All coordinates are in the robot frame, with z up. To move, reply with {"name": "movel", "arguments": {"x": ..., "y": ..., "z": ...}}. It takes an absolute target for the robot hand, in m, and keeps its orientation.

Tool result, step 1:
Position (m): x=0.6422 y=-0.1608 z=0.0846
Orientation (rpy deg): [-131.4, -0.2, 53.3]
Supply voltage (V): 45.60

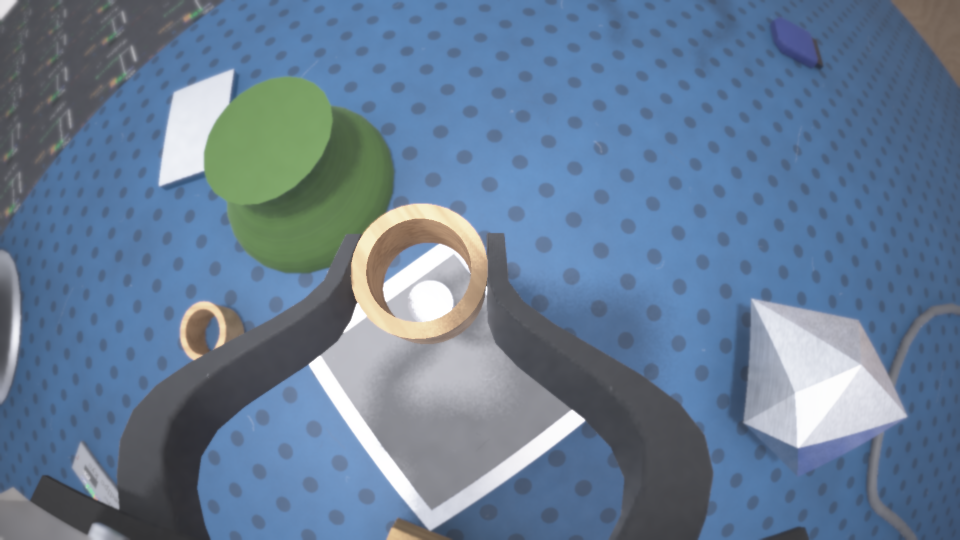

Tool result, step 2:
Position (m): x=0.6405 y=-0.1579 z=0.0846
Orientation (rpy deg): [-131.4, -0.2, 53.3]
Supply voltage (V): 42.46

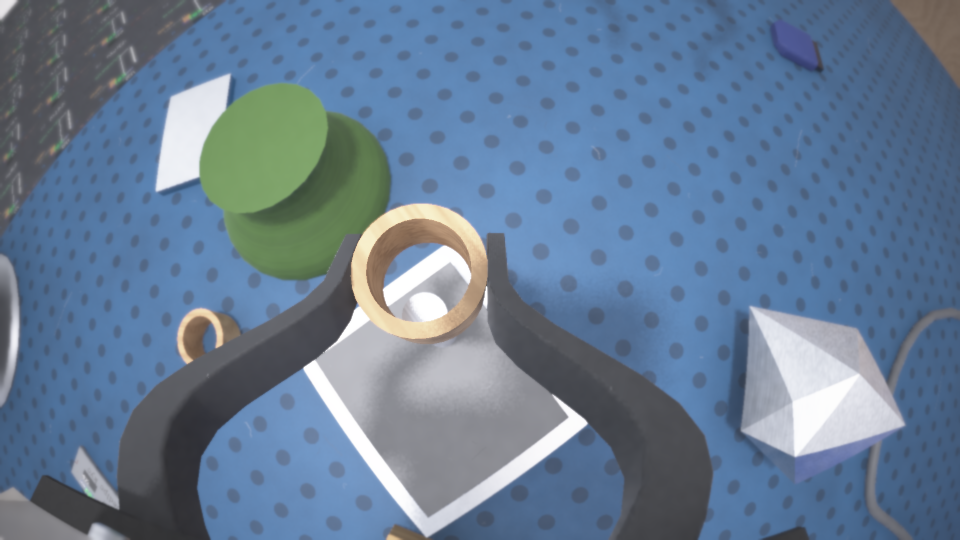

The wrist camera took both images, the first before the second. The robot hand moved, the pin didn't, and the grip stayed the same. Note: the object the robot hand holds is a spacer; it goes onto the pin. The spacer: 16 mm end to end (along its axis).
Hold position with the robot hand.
{"name": "movel", "arguments": {"x": 0.6405, "y": -0.1579, "z": 0.0846}}
